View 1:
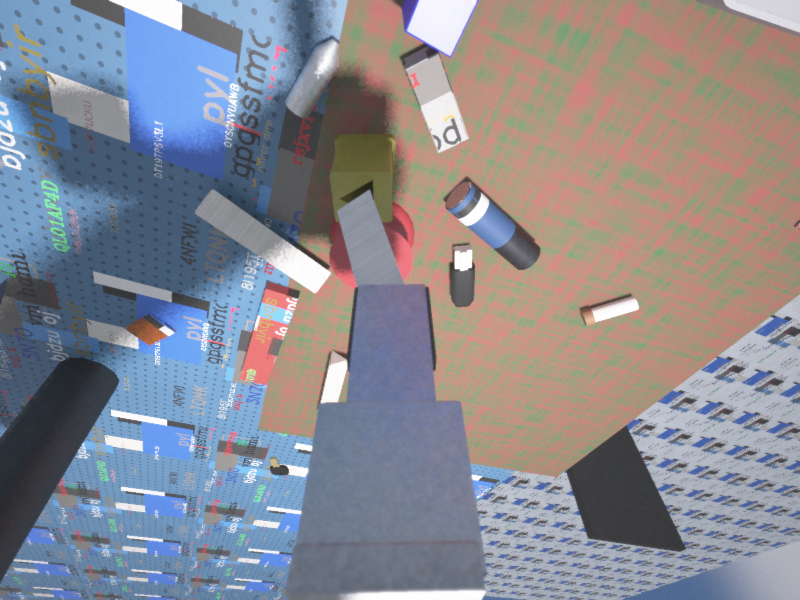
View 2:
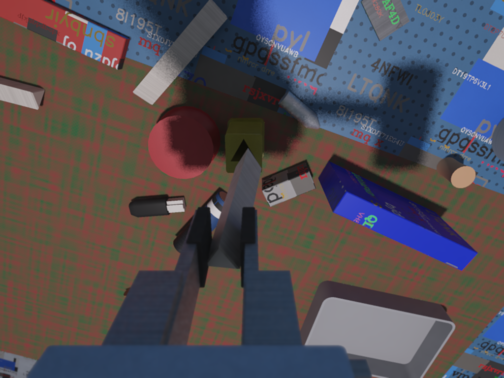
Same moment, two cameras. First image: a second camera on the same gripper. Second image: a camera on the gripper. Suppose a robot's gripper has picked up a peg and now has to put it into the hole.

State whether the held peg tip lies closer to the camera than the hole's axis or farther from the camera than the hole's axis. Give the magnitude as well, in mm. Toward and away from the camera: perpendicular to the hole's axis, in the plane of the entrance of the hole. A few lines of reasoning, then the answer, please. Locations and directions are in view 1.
View 1: leading end at (359, 206), hole at (362, 198)
View 2: leading end at (248, 160), hole at (243, 154)
Let g be the gap along the axis, d the offset away from view 1's camera, and s the offset to the right in view 1
s ≈ -1.1 mm
In view 1 it looks 3.9 mm out along the axis: 0.46 g + 0.89 d = 3.9
In view 2 it looks 4.0 mm across the axis (right is positive): -1.0 d - 0.02 s = 4.0
Solving: g = 16.2 mm, d = -4.0 mm
=> closer, 4.0 mm
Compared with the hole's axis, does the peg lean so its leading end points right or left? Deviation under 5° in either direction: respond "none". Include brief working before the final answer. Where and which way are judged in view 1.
Leading end at (359, 206)
30 mm back along its center line: (372, 247)
If it were straight, that would be at (354, 242)
The difference has a component of 18.4 px right
At about 2.41 px/mm, that's 18.4 / 2.41 = 7.6 mm
Its rear end leans asin(7.6 / 30) = 15° that way, so its leading end points left
=> left
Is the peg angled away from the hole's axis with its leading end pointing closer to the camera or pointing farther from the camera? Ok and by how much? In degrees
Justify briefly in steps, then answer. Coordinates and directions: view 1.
Leading end at (359, 206)
30 mm back along its center line: (372, 247)
If it were straight, that would be at (354, 242)
The difference has a component of 4.5 px farther from the camera
At about 2.0 px/mm, that's 4.5 / 2.0 = 2.2 mm
Its rear end leans asin(2.2 / 30) = 4° that way, so its leading end points closer to the camera
=> closer, 4°
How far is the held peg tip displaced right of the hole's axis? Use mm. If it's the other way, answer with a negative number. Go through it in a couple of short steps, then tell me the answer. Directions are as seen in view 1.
Leading end at (359, 206), hole at (362, 198)
Gap along the axis ≈ 16.2 mm
Pushed straight in, it lands at (361, 191)
Its miss has a component of 2.2 px left
Scale that way ≈ 2.01 px/mm
Offset = 2.2 / 2.01 = 1.1 mm
=> -1.1
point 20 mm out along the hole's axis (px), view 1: (359, 218)
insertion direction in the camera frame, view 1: [-0.02, -0.67, 0.74]
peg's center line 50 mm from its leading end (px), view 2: (235, 207)
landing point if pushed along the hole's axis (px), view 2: (249, 153)
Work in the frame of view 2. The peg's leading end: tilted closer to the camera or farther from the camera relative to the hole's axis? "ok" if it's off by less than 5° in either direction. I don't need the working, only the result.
closer
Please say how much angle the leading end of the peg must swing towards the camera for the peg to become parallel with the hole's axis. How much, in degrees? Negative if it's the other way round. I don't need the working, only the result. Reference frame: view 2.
-15
